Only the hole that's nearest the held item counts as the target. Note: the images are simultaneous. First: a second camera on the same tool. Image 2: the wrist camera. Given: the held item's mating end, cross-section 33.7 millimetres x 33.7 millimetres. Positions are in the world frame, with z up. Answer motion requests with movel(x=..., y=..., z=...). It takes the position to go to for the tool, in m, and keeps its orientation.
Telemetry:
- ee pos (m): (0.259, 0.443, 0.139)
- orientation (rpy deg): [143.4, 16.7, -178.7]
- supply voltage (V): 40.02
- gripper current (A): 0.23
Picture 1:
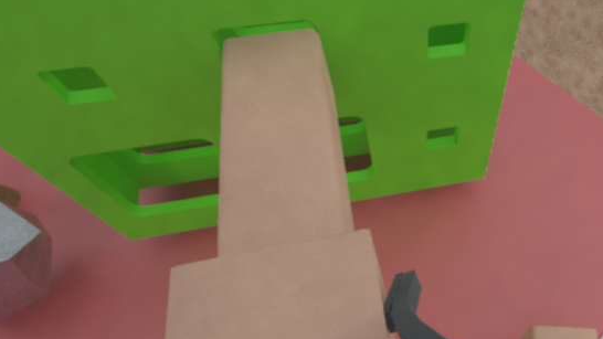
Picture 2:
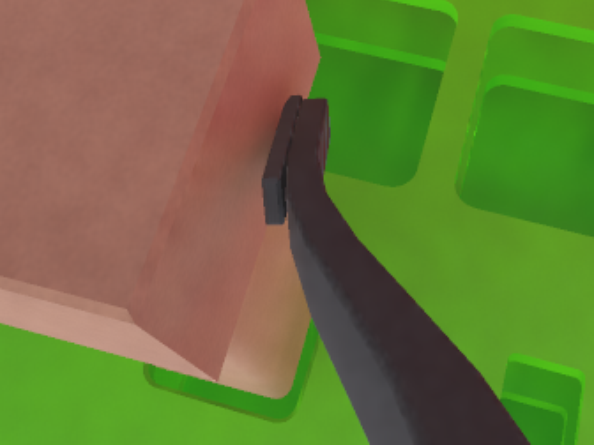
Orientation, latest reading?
[143.4, 16.7, -178.7]
